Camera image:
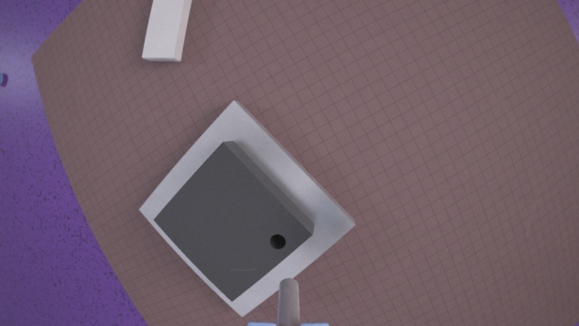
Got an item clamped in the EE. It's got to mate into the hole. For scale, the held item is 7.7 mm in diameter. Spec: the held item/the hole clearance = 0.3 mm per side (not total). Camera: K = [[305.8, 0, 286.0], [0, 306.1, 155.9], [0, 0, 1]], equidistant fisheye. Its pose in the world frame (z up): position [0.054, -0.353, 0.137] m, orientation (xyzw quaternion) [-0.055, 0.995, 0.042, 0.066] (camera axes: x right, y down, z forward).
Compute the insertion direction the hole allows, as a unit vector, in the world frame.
[0.00, 0.00, -1.00]

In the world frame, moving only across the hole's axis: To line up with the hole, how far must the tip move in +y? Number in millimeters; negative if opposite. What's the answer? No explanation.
-3.6

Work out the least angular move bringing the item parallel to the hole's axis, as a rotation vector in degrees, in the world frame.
[6, 8, 0]

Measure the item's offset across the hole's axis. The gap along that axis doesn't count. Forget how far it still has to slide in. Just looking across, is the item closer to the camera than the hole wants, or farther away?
farther away

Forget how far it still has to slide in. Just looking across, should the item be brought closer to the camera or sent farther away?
closer

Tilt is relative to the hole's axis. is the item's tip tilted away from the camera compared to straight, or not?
no

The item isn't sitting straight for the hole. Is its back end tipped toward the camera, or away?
Away

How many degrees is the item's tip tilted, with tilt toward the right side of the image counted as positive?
-9°

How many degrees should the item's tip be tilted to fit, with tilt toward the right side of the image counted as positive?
9°
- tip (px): (288, 285)
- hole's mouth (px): (277, 241)
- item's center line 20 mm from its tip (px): (288, 318)
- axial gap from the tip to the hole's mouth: 37.6 mm
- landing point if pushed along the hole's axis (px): (298, 251)
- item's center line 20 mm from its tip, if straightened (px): (281, 312)
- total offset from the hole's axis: 11.7 mm
